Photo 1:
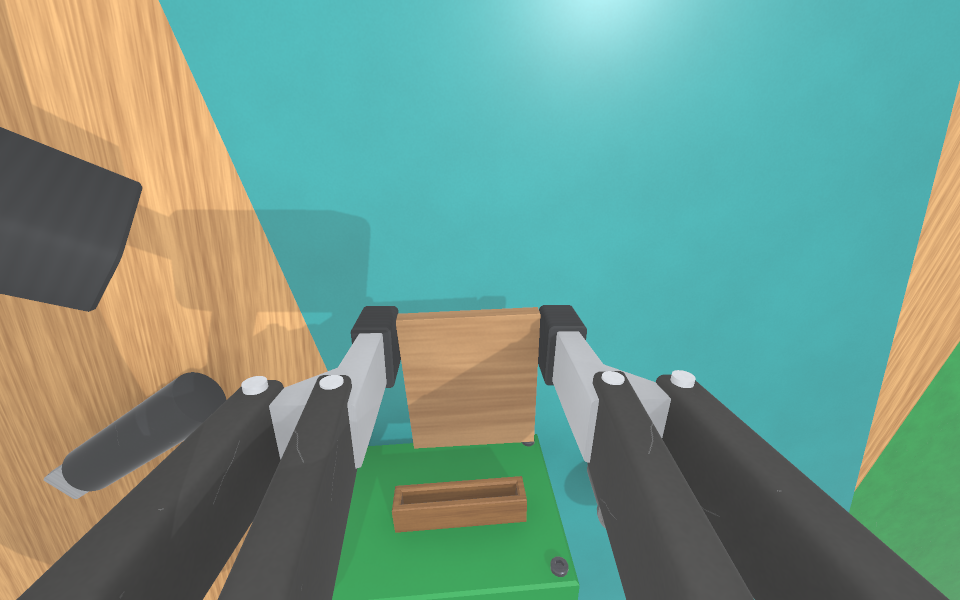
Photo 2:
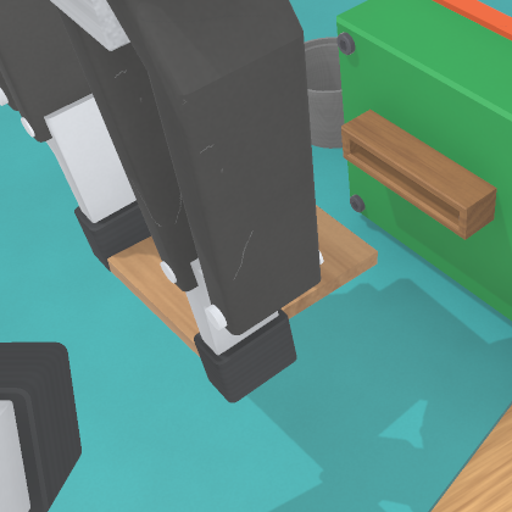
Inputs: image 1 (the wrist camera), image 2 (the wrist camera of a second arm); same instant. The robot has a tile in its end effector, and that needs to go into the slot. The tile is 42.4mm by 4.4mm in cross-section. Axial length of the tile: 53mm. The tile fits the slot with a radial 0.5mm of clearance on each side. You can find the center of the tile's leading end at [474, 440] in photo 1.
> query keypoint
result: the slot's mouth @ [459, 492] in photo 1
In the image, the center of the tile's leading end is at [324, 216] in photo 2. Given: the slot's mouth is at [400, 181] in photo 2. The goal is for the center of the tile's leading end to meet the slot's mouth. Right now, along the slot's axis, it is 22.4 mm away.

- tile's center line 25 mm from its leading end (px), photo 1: [471, 386]
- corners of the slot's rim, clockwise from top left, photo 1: [402, 490], [515, 481], [518, 493], [400, 503]
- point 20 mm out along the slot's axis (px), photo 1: [457, 452]
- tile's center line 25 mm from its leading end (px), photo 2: [249, 258]
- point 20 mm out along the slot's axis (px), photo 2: [345, 216]
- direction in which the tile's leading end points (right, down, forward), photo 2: [0.71, -0.50, 0.49]
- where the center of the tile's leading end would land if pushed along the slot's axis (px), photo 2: [384, 178]
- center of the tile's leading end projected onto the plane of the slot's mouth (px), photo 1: [475, 485]
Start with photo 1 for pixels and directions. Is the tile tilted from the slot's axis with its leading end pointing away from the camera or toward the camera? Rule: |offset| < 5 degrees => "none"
none
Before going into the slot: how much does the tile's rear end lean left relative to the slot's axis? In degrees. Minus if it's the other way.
0
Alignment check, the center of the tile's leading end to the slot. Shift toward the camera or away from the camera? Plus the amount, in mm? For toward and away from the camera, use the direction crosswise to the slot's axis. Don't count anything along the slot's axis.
2.5 mm toward
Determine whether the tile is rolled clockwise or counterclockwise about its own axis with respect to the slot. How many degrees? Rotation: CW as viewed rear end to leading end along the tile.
1 degree clockwise
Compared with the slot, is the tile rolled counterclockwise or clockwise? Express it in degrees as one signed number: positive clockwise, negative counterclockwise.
+1
